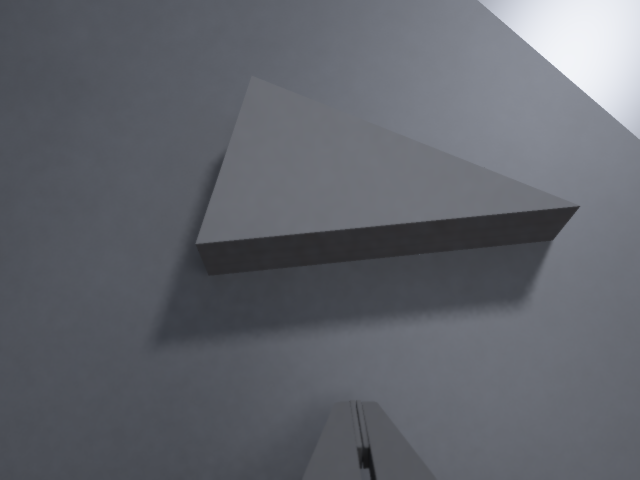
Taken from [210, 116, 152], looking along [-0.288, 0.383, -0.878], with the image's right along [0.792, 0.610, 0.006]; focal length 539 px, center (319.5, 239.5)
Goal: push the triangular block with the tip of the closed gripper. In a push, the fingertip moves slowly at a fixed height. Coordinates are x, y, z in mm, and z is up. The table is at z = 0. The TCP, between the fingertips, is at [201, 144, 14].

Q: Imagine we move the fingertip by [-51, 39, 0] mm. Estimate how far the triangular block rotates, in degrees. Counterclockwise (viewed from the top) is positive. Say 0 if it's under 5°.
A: -18

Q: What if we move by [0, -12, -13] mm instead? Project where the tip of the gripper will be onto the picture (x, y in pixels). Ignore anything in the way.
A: [325, 457]

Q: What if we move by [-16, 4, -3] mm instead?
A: [313, 361]
